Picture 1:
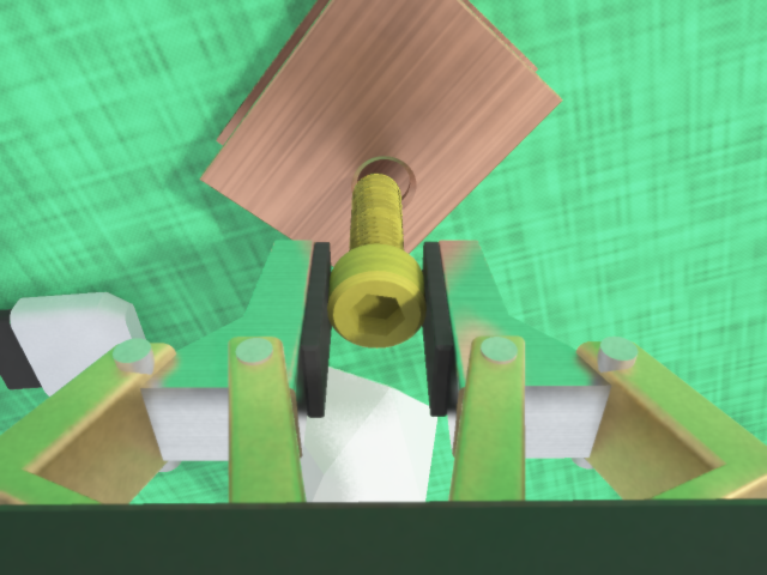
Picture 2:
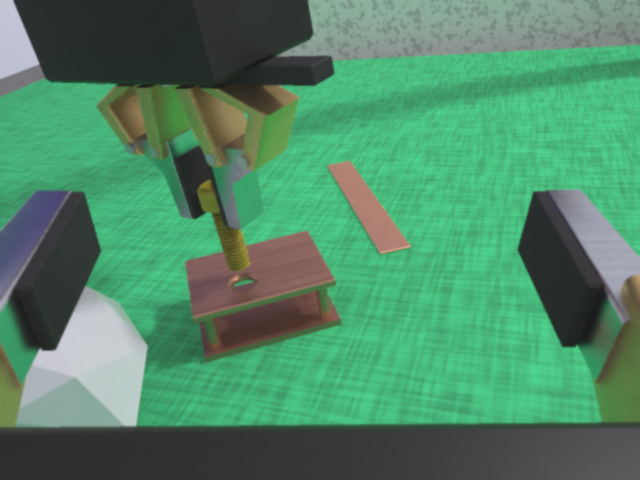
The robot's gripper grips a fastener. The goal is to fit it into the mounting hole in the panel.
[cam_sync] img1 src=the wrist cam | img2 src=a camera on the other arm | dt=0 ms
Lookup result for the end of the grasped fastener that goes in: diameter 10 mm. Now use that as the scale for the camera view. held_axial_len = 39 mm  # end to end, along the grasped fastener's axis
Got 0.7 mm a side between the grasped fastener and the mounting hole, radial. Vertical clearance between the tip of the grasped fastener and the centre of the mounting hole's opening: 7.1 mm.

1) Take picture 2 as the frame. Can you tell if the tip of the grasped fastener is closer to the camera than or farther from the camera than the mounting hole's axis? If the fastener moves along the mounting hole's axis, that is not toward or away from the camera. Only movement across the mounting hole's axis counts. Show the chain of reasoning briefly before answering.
Picture 2: leading end at (239, 265), mounting hole at (243, 282)
Picture 1: leading end at (376, 194), mounting hole at (383, 186)
Let g be the gap along the axis, d the offset away from picture 2's camera, and s the offset to the right in picture 2
s ≈ 0.1 mm
In picture 2 it looks 7.3 mm out along the axis: 0.84 g + 0.54 d = 7.3
In picture 1 it looks 1.4 mm out along the axis: 0.45 g - 0.66 d - 0.61 s = 1.4
Solving: g = 7.0 mm, d = 2.6 mm
Final answer: farther
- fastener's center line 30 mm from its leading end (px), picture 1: (376, 282)
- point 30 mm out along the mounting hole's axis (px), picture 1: (391, 263)
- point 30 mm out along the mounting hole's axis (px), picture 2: (228, 221)
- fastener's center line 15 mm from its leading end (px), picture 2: (230, 235)
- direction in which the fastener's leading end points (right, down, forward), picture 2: [0.17, 0.85, 0.50]
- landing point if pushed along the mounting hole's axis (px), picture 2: (242, 279)
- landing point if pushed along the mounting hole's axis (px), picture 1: (375, 179)
